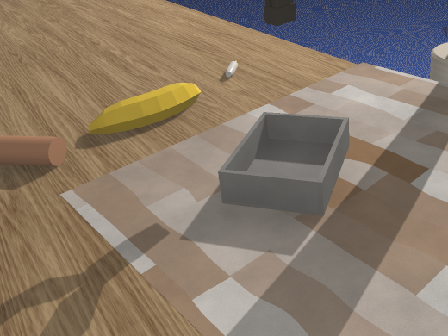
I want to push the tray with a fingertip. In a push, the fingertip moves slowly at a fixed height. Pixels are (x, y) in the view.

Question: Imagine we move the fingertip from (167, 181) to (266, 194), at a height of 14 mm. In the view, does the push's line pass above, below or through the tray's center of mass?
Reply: Below it

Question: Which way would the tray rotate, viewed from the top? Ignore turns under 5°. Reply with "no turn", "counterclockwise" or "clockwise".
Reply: counterclockwise
